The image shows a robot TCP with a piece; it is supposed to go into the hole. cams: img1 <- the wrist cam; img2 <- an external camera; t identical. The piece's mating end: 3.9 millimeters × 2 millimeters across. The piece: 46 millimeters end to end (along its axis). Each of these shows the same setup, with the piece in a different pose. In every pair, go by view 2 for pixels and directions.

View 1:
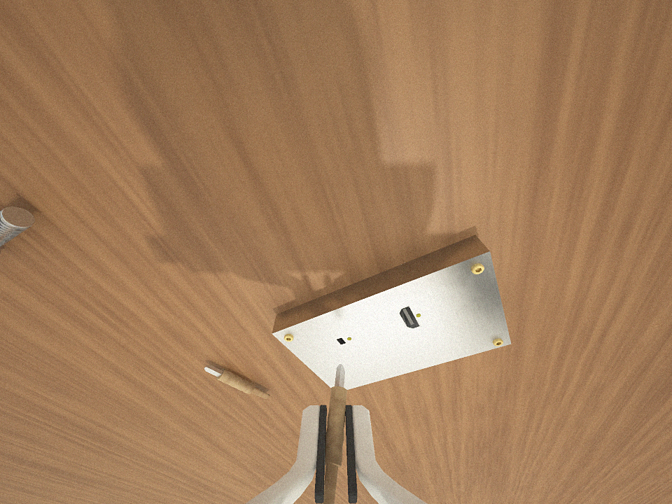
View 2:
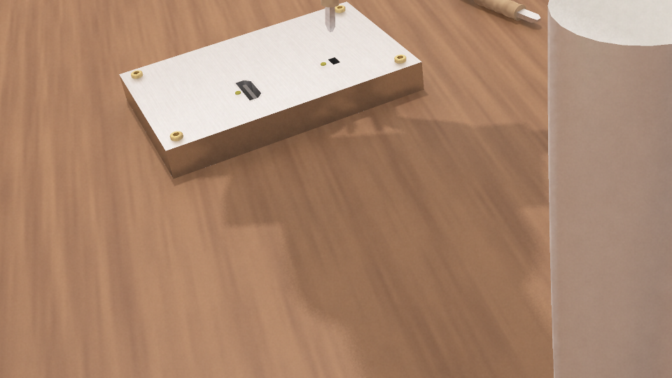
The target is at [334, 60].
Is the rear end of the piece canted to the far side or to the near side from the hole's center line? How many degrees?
Far side, 4.3°

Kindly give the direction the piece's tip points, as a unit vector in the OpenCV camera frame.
[0.00, 0.85, 0.52]

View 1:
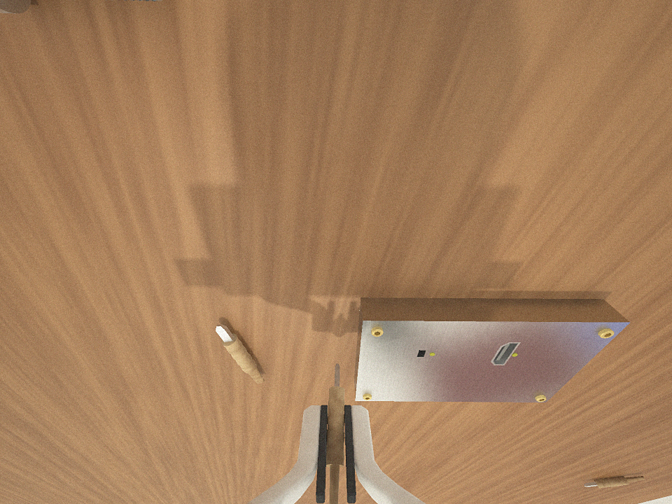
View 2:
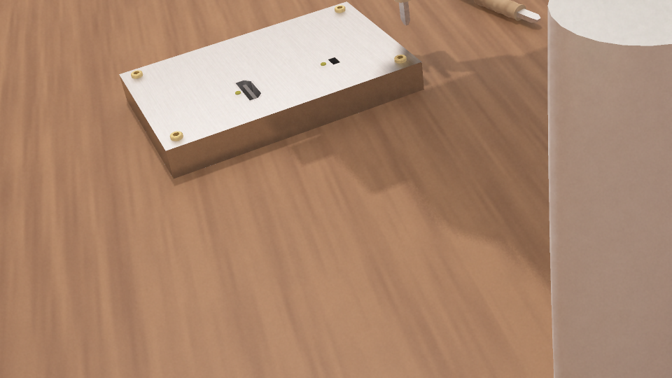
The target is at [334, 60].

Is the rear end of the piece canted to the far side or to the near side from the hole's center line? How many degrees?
Far side, 5.5°

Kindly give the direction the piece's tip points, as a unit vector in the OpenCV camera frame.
[0.14, 0.85, 0.51]

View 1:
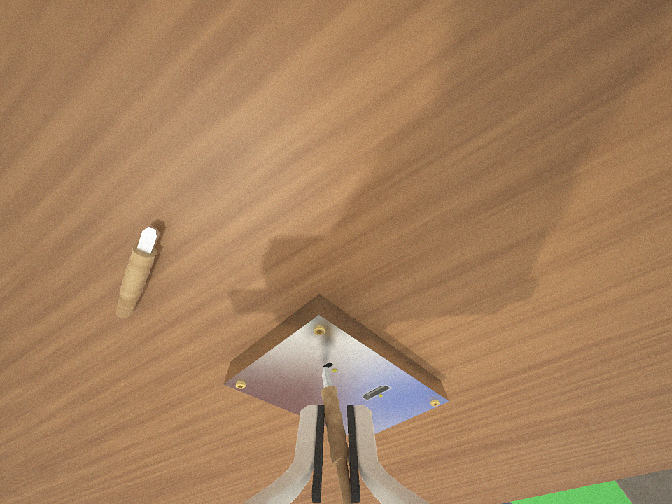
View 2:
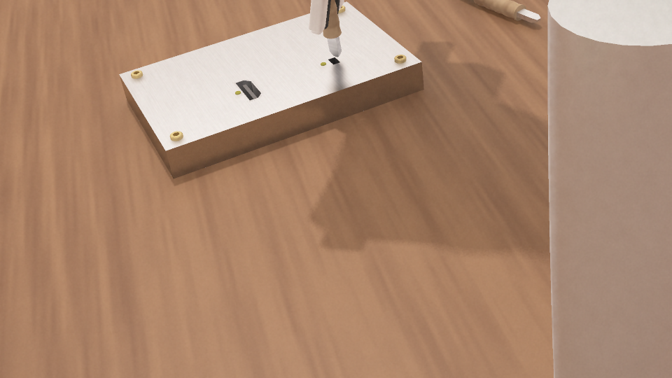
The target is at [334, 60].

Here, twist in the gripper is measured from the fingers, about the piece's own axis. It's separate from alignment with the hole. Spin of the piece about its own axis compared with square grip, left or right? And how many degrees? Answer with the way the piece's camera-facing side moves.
Left, 17.2°

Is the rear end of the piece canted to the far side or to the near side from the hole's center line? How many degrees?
Near side, 8.3°

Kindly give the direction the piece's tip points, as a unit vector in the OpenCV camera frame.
[0.15, 0.70, 0.70]
